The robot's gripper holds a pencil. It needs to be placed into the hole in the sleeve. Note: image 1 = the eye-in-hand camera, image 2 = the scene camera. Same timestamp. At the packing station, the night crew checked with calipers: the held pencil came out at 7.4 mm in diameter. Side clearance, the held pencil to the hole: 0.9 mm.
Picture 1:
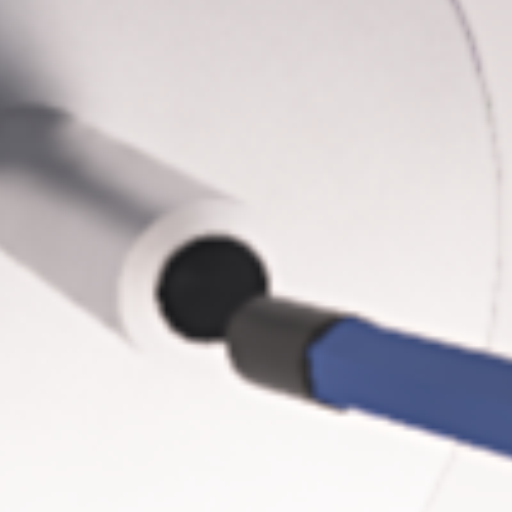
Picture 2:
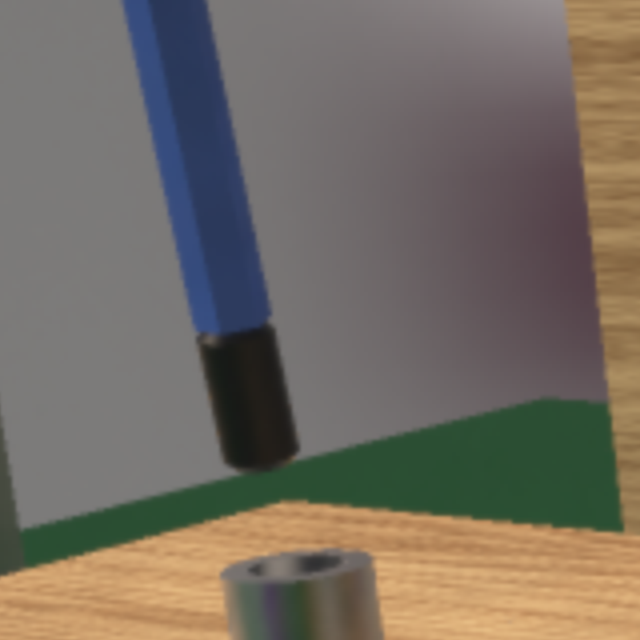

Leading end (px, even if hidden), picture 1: (265, 340)
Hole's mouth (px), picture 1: (213, 290)
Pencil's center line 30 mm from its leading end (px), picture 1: (464, 396)
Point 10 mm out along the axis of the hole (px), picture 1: (254, 315)
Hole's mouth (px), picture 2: (297, 565)
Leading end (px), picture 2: (263, 464)
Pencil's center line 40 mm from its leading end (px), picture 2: (176, 55)
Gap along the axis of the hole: 10 mm
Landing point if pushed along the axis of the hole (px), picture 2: (277, 564)
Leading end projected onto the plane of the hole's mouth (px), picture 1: (223, 314)

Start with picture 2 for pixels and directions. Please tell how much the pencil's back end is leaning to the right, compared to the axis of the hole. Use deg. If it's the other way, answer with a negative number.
-4

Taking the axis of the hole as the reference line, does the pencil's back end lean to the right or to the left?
Left

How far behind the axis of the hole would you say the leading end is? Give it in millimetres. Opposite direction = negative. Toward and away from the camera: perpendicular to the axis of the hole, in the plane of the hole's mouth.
1

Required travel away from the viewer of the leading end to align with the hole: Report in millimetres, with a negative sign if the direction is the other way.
-1

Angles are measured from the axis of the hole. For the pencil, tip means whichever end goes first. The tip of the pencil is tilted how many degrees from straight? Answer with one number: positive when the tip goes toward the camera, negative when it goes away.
-7°

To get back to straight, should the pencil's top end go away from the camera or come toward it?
Away

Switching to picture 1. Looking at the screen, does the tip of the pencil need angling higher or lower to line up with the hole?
Higher

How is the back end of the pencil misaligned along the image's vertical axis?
Tilted up

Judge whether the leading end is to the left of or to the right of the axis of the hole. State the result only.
Right
